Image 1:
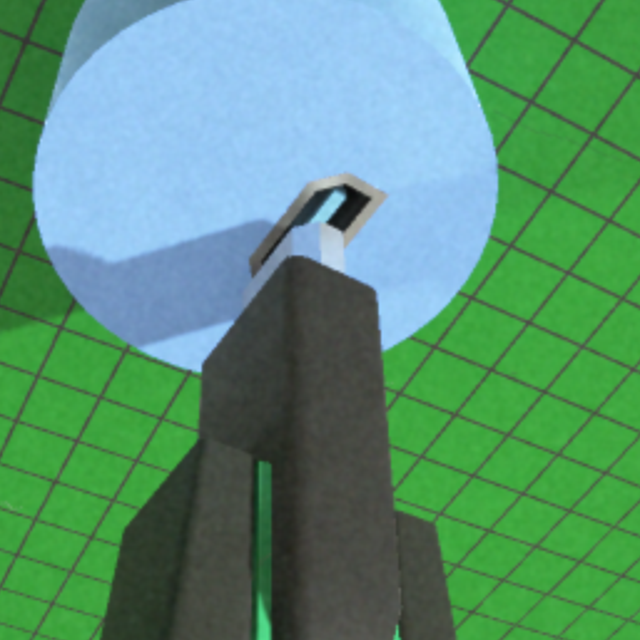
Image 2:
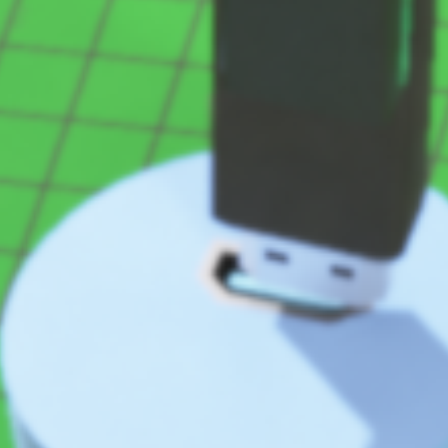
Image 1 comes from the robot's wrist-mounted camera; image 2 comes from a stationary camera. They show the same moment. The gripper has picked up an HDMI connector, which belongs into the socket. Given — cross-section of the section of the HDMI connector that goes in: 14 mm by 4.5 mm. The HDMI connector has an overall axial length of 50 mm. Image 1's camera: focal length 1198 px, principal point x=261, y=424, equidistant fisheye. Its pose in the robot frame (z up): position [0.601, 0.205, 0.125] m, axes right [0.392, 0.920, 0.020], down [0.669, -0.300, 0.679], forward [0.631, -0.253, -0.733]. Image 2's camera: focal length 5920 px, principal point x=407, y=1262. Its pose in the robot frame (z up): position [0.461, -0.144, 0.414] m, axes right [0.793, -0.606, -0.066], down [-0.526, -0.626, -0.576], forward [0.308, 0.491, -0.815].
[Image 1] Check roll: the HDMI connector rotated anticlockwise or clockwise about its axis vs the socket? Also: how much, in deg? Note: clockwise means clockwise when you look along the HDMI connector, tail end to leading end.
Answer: 2.6° anticlockwise

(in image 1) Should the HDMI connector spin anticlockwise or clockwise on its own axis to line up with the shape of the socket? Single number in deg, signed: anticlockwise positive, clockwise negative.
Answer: -2.6

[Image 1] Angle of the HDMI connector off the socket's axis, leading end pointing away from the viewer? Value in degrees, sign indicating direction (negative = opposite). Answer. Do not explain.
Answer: -5.6

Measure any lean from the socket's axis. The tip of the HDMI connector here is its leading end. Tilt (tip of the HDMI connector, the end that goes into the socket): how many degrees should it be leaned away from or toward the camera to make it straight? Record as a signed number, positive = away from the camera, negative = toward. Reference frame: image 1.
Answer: 5.6°

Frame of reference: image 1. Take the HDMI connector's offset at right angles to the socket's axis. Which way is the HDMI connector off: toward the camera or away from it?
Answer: Away from the camera, 2.0 mm.

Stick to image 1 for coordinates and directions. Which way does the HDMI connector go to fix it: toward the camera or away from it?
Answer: Toward the camera, 2.0 mm.

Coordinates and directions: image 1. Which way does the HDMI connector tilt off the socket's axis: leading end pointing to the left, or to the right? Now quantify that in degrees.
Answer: 2.2° right

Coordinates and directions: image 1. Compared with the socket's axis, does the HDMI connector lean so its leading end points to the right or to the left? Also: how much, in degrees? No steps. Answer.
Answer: 2.2° right

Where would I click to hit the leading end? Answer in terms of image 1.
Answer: x=286, y=267

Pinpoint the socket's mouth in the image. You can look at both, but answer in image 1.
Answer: x=309, y=238

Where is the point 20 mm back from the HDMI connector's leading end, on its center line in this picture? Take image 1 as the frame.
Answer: x=287, y=413

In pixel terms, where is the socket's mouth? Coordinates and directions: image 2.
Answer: x=287, y=284

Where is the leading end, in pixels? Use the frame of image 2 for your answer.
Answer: x=315, y=280

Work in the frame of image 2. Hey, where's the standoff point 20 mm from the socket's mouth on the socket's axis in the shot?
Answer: x=269, y=124

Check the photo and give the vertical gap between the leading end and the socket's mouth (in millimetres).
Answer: 2.1

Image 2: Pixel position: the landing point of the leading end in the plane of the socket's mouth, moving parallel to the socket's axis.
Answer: x=316, y=296

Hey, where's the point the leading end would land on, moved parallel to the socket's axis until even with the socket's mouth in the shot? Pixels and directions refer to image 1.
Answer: x=285, y=255

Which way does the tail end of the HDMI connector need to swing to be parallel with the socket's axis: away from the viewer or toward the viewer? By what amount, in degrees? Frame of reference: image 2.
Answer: 0.8° away
